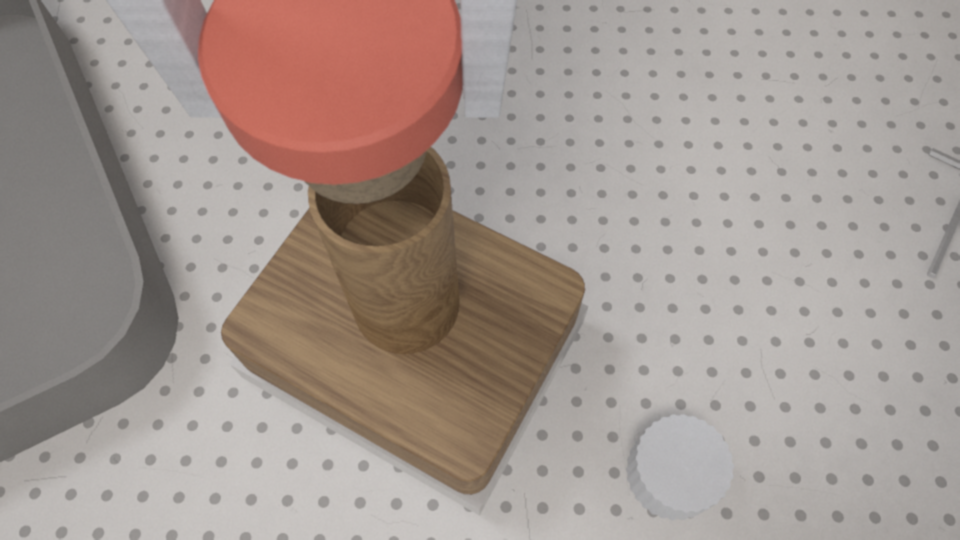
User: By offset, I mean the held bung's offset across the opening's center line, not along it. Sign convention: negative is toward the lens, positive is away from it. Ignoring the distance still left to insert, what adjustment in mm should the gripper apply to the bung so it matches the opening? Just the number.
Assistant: 7.1

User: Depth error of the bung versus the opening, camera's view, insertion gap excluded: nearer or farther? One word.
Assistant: nearer

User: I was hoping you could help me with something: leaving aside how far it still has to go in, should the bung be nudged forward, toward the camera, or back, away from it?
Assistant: back

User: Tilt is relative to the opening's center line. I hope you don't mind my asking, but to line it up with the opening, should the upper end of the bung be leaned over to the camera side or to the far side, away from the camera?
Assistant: Far side

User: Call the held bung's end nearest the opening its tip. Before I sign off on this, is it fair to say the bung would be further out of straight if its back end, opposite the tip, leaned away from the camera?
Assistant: No

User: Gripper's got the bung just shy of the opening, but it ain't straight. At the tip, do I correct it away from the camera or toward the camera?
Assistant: Toward

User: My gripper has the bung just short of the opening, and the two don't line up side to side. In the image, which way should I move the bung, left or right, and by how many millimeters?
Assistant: Right, 1.7 mm

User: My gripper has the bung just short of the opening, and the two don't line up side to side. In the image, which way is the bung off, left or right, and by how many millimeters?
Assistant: Left, 1.7 mm
